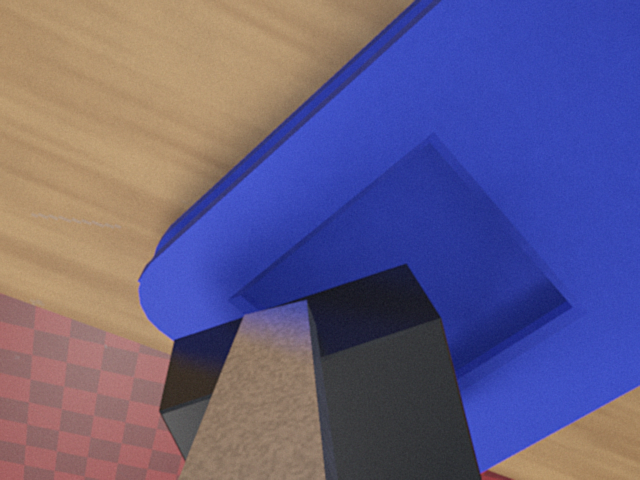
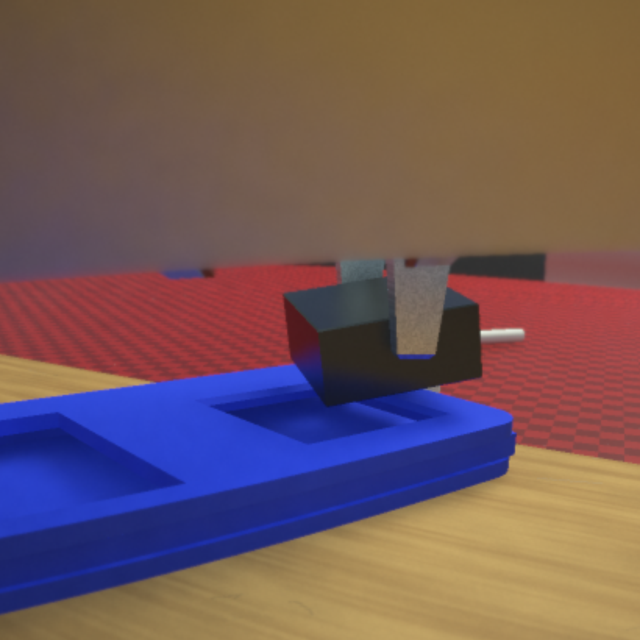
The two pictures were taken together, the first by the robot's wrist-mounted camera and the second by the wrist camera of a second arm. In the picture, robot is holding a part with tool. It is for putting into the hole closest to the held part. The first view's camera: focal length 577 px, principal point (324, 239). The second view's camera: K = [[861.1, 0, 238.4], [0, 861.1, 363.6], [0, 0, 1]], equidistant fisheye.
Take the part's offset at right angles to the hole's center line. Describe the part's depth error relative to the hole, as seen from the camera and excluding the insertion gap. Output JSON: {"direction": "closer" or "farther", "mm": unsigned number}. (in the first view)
{"direction": "farther", "mm": 14.9}
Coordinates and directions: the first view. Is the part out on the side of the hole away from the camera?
Yes
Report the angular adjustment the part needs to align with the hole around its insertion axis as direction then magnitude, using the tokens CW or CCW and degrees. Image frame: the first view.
CCW 26
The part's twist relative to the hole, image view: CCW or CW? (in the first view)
CW
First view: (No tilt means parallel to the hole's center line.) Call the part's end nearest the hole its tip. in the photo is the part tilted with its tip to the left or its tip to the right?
left
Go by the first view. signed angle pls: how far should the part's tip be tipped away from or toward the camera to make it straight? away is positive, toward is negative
-7°
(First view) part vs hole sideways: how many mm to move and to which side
20.7 mm, right
